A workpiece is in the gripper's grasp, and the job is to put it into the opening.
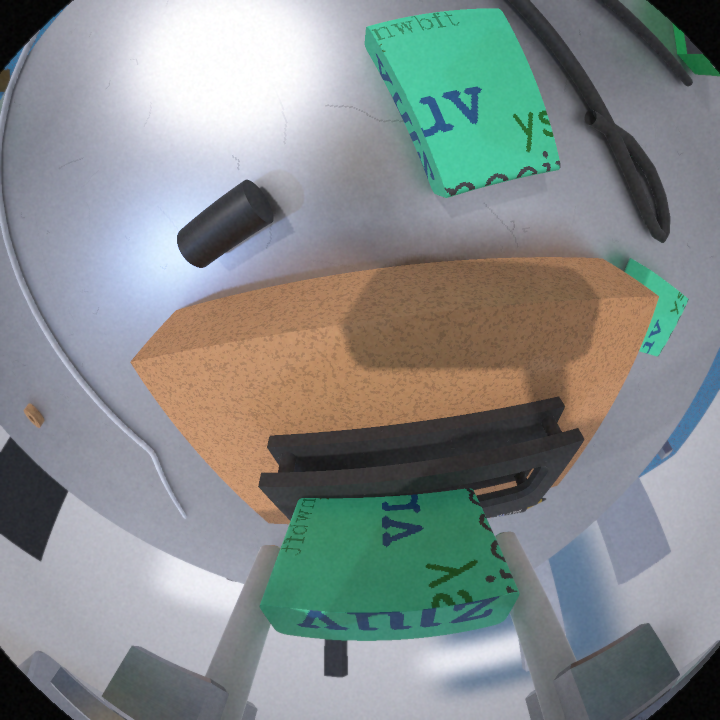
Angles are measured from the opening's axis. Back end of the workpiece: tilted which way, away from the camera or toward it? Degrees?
Toward the camera, 26°
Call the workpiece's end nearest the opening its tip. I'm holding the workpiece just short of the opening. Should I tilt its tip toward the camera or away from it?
Toward the camera.
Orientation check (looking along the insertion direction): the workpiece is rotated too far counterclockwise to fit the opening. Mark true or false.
False
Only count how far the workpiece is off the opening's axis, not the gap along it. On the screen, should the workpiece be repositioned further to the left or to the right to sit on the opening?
It should be repositioned further to the right.
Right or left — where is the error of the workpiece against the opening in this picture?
Left
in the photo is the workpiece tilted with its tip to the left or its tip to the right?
left
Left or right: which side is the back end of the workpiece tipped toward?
Right
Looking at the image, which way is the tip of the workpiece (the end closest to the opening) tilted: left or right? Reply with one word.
left
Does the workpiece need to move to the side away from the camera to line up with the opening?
Yes
